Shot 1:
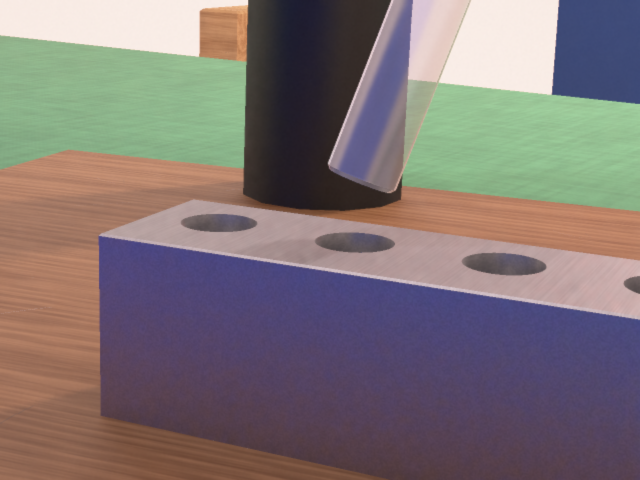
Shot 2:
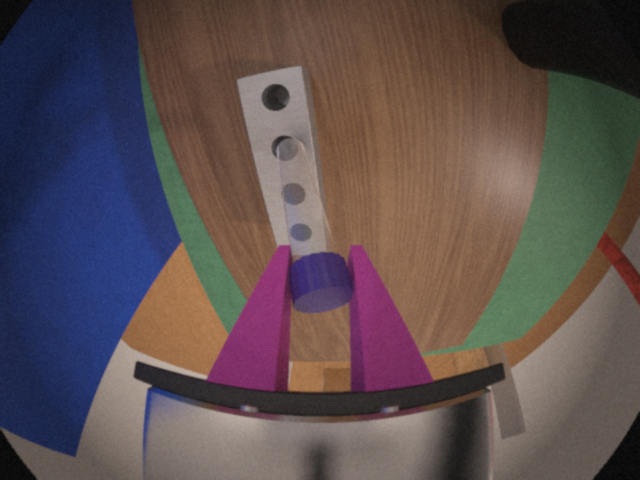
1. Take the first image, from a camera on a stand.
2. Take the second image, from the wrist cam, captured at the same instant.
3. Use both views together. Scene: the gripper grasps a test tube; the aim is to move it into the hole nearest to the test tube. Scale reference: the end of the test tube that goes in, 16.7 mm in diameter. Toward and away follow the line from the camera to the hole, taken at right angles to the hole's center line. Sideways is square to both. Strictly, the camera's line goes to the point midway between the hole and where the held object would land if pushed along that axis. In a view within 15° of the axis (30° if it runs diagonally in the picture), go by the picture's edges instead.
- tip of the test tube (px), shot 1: (360, 180)
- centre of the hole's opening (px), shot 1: (354, 242)
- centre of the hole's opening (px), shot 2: (284, 148)
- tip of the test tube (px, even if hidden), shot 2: (290, 149)
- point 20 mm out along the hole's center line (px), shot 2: (278, 157)
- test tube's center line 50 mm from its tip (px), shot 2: (302, 204)
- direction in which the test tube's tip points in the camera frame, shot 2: [-0.19, -0.77, 0.61]
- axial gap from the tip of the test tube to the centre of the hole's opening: 12.8 mm
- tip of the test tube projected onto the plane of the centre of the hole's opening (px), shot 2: (293, 144)
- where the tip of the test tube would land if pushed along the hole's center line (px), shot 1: (358, 235)

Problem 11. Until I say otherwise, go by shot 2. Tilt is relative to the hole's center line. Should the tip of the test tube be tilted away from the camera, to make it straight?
Yes

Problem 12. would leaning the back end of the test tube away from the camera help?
no

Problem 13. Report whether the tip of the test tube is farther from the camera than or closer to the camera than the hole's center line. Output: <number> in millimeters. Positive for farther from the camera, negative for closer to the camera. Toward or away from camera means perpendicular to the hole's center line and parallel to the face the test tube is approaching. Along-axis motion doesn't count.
-5.7

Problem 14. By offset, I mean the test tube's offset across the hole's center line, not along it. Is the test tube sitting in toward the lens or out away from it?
in

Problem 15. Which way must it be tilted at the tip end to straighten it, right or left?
right

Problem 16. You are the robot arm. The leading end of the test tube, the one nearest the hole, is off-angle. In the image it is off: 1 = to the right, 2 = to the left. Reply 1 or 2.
2
